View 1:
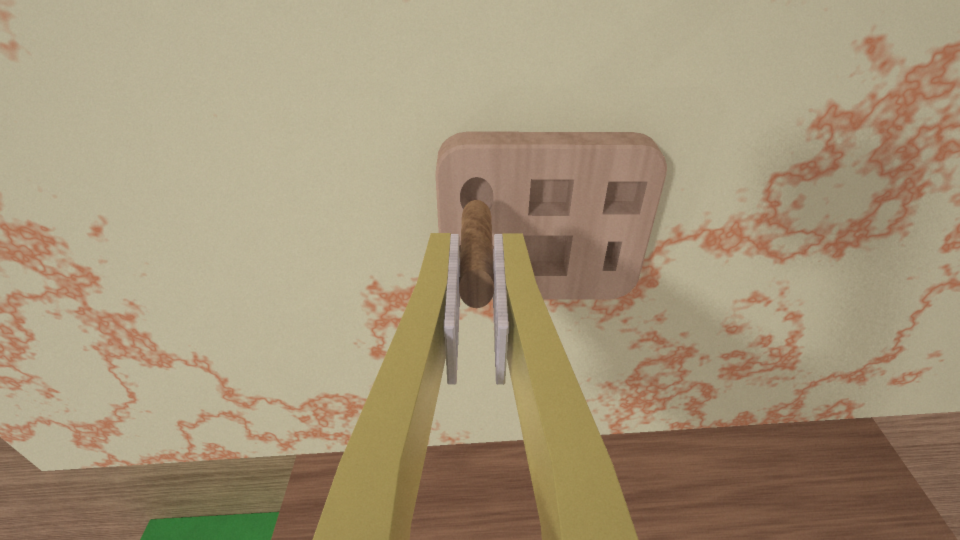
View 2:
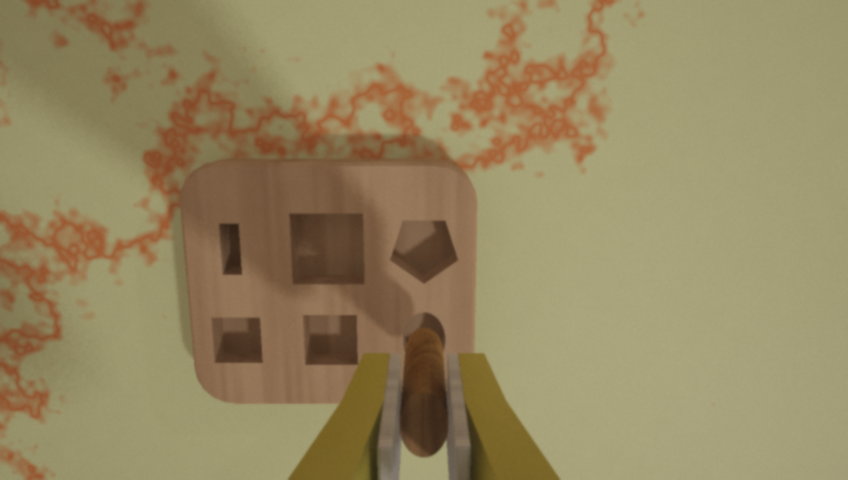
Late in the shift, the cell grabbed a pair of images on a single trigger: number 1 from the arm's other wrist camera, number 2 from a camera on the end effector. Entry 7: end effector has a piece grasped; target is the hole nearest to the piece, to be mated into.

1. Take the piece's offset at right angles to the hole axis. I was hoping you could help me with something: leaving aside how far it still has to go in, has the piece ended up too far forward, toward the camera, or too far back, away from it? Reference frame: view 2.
forward
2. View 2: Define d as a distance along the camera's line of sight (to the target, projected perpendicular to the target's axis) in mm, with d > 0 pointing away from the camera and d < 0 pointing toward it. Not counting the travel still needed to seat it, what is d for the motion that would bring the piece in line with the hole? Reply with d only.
1.0
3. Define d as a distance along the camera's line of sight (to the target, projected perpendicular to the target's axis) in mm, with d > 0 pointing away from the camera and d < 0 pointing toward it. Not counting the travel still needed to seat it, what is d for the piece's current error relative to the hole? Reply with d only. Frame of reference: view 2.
-1.0
